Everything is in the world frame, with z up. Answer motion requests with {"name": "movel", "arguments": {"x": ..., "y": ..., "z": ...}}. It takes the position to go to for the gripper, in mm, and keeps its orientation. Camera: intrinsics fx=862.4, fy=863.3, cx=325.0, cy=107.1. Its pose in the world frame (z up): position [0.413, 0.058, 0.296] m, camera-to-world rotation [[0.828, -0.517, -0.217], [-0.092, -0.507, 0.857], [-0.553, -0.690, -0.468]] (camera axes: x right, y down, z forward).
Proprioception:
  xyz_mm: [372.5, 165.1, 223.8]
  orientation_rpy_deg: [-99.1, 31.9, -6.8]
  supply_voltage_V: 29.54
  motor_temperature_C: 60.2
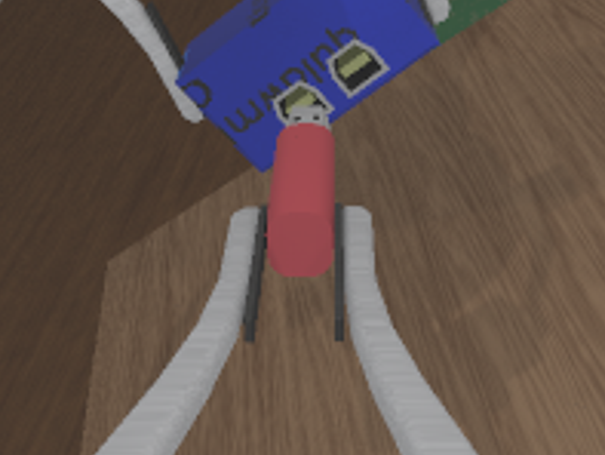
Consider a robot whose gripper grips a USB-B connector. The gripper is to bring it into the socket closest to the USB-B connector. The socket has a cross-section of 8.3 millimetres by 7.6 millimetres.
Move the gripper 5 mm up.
{"name": "movel", "arguments": {"x": 372.5, "y": 165.1, "z": 228.8}}
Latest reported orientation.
[-99.1, 31.9, -6.8]
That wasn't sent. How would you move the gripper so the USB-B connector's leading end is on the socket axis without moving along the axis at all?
{"name": "movel", "arguments": {"x": 369.9, "y": 165.0, "z": 222.5}}
